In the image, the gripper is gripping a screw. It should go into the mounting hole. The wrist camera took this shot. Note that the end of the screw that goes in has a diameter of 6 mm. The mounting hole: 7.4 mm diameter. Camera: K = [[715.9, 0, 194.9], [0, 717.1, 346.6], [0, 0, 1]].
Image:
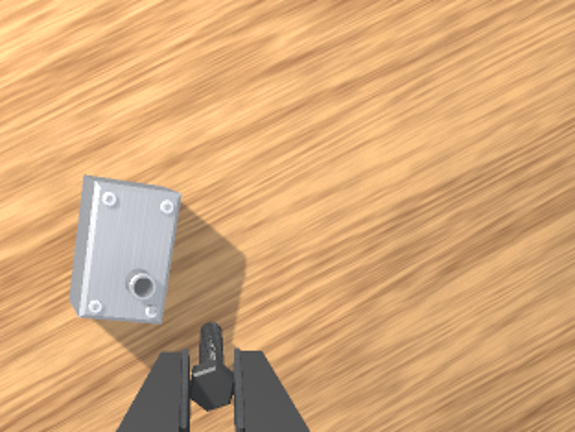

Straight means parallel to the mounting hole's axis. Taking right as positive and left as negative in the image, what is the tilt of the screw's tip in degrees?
18°

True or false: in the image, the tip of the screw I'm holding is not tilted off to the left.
True

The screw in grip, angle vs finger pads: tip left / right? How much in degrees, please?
0 degrees

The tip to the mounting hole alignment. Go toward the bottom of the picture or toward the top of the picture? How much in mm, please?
down, 6.6 mm

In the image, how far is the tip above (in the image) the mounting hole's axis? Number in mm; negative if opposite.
6.6
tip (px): (211, 331)
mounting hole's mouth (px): (143, 287)
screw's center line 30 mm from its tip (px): (211, 373)
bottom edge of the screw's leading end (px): (211, 342)
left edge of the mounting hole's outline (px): (133, 288)
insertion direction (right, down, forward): [-0.29, -0.30, 0.91]
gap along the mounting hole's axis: 81.1 mm
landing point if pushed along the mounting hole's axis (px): (142, 269)
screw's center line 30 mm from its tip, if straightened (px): (251, 369)
